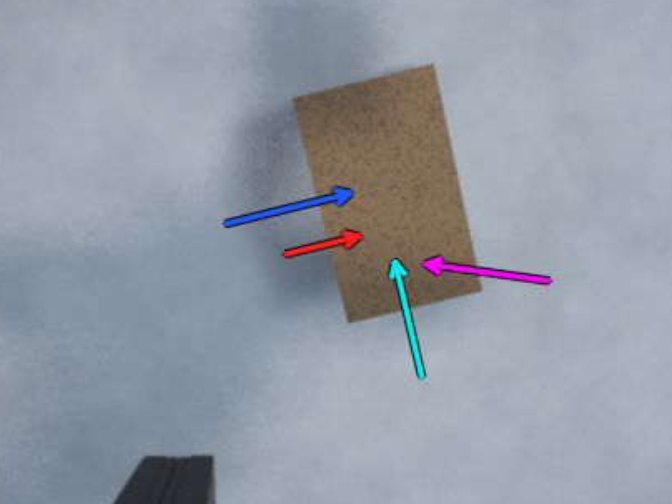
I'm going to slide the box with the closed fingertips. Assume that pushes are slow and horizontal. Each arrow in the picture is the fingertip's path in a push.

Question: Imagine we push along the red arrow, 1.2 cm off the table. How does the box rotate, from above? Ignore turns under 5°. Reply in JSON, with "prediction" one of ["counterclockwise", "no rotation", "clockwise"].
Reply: {"prediction": "counterclockwise"}
